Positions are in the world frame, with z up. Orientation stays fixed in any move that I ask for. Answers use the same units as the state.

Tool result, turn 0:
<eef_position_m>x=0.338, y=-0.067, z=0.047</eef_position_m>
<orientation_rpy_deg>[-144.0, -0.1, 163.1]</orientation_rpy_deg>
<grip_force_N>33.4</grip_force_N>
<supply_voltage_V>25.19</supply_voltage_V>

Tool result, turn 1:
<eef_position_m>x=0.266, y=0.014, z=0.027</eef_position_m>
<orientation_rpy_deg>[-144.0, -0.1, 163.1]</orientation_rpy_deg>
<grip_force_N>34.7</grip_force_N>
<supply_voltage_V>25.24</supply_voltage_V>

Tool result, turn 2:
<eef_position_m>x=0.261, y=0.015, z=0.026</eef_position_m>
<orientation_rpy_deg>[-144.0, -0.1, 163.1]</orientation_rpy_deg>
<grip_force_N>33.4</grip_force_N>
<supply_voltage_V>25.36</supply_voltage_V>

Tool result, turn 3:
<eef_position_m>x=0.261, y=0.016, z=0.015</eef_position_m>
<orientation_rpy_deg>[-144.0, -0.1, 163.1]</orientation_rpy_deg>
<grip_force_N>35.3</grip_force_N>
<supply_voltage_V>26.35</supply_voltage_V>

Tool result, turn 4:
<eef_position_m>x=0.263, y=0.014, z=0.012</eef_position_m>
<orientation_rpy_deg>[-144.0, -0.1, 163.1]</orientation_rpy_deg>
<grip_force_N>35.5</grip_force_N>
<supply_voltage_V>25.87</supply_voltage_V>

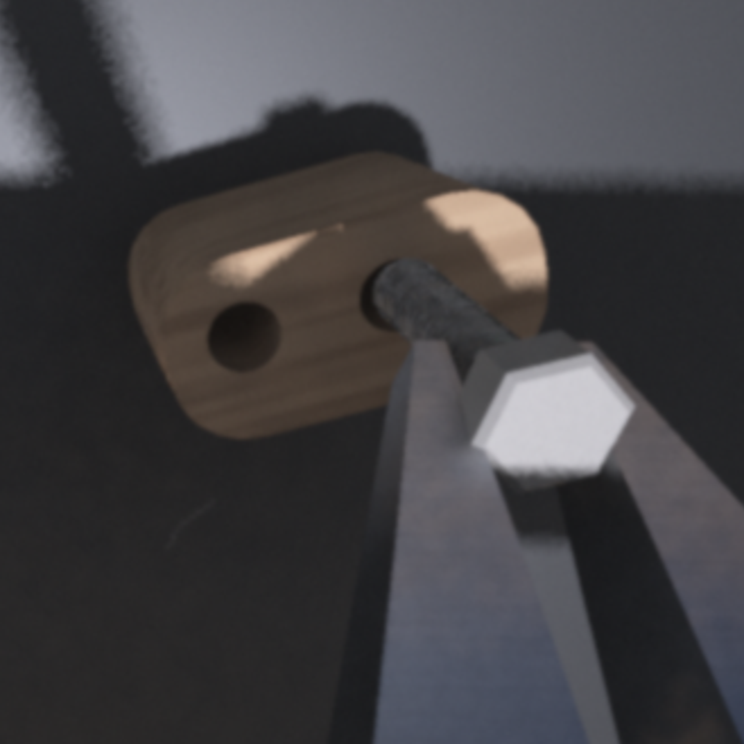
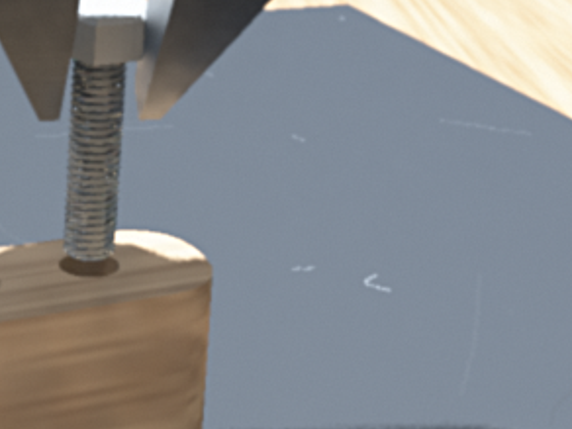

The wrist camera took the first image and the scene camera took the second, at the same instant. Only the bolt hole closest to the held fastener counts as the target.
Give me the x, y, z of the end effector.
x=0.263, y=0.014, z=0.012

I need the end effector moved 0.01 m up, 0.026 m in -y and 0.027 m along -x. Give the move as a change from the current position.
x=-0.027, y=-0.026, z=0.010
